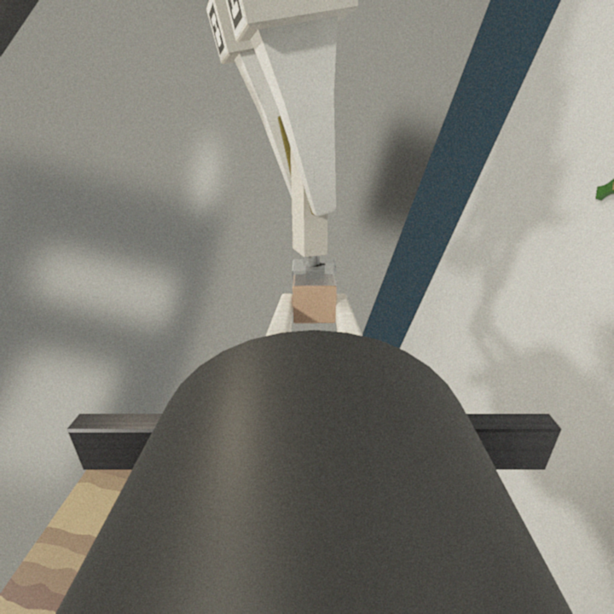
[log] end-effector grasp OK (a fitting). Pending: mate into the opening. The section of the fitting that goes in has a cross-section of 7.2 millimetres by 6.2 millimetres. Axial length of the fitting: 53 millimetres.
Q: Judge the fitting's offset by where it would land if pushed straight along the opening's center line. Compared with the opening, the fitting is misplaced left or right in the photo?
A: Left
